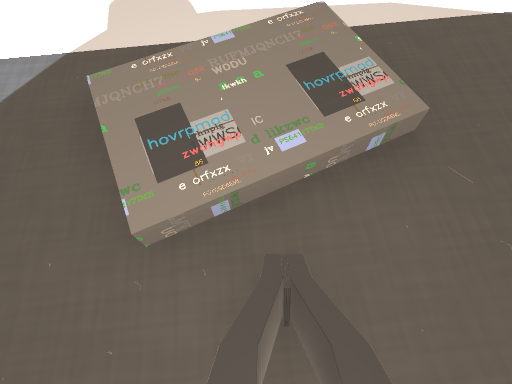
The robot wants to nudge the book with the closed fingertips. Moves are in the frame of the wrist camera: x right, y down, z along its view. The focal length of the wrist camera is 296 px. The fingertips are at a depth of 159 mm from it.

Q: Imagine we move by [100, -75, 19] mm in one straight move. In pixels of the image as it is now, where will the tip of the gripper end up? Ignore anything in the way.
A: [446, 140]

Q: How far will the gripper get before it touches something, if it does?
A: All the way
